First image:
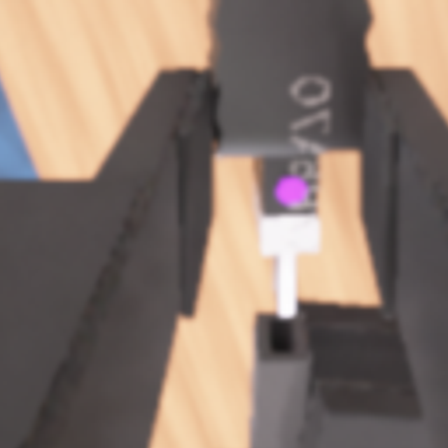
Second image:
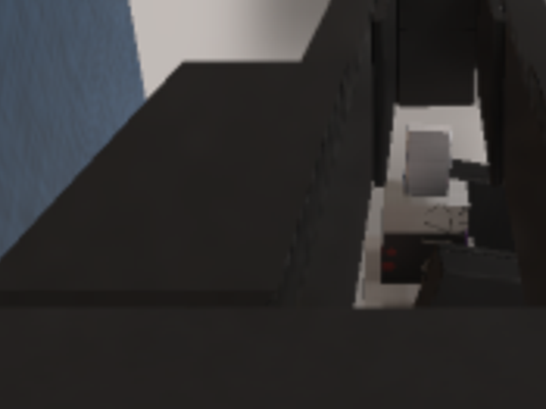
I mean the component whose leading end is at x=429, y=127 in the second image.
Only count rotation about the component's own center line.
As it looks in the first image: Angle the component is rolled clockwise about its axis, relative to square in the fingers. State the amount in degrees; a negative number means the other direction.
-6.5
